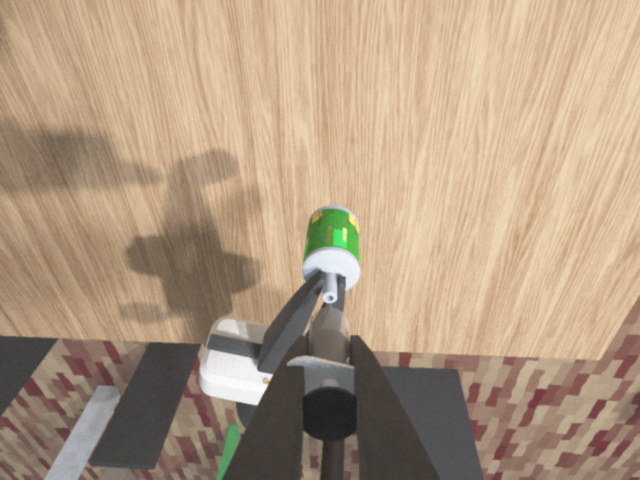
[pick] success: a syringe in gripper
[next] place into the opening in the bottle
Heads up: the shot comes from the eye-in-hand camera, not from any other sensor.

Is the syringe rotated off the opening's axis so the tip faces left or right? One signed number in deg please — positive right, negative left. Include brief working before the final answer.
Tip at (328, 305)
50 mm back along its center line: (329, 363)
If it were straight, that would be at (324, 390)
The difference has a component of 3.7 px right
At about 2.37 px/mm, that's 3.7 / 2.37 = 1.6 mm
Its tail end leans asin(1.6 / 50) = 2° that way, so its tip points left
Answer: -2

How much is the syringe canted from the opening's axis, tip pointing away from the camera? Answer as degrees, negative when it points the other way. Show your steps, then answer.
If it were straight, the syringe would be seen about 46° from end-on
It's seen about 28° from end-on
Its tail end leans 46 - 28 = 18° closer to the camera, so its tip points farther from the camera
Answer: 18

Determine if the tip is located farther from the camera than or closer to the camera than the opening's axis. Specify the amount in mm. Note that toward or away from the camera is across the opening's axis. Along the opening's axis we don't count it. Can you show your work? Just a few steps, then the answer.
Tip at (328, 305), opening at (329, 298)
Gap along the axis ≈ 8.2 mm
Pushed straight in, it lands at (329, 294)
Its miss has a component of 3.7 px closer to the camera
Scale that way ≈ 1.31 px/mm
Offset = 3.7 / 1.31 = 2.8 mm
Answer: 2.8 mm closer
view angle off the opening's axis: 45 degrees
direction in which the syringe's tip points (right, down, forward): [0.01, -0.32, 0.95]
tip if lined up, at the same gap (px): (328, 309)
